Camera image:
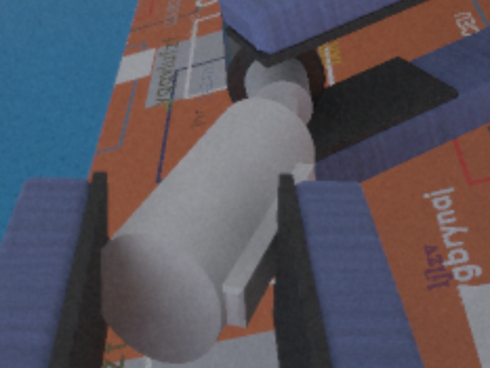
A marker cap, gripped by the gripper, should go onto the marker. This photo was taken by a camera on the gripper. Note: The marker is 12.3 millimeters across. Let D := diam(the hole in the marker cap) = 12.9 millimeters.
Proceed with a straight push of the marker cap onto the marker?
Not yet. Swing the marker cap's back end 22 degrees right and 6 degrees to the far side, pivoting on its leading end. Move the marker cap 4.1 mm right and 3.6 mm to the far side. Then slide it straight on.
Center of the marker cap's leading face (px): (264, 146)
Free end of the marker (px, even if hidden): (286, 129)
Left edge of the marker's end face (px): (276, 131)
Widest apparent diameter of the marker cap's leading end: 107 px
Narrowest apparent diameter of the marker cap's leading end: 88 px
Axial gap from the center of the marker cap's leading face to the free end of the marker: 10.5 mm
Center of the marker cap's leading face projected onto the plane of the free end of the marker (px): (259, 115)
